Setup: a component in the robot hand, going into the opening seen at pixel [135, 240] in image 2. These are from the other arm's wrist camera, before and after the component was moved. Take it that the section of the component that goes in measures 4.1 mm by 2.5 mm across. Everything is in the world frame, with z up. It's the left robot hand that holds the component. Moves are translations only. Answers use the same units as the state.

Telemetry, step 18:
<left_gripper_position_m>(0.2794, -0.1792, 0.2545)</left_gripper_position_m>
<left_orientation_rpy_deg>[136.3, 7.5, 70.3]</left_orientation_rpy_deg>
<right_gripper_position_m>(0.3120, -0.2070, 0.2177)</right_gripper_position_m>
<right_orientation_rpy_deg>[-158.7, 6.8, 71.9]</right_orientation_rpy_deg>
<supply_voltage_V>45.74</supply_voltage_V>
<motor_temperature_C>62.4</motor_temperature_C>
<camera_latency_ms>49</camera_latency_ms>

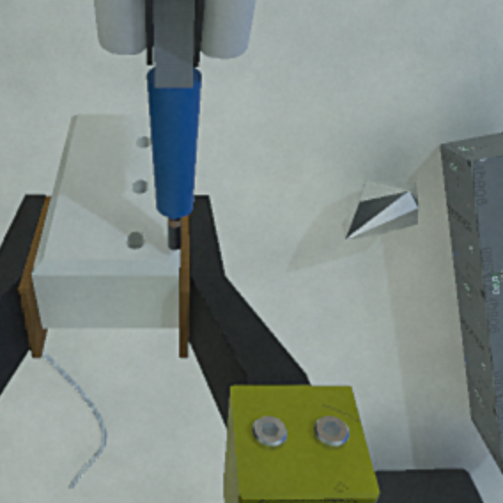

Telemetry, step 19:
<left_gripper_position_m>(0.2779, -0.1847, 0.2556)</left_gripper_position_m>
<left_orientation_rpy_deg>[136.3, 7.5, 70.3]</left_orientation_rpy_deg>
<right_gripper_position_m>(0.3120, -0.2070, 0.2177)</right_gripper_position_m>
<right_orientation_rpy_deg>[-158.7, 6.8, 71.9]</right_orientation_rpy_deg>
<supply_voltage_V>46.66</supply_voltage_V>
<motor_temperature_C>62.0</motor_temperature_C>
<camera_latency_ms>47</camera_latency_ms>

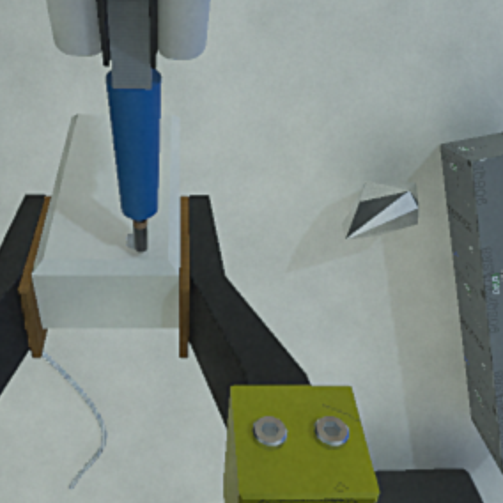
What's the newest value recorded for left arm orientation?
[136.3, 7.5, 70.3]
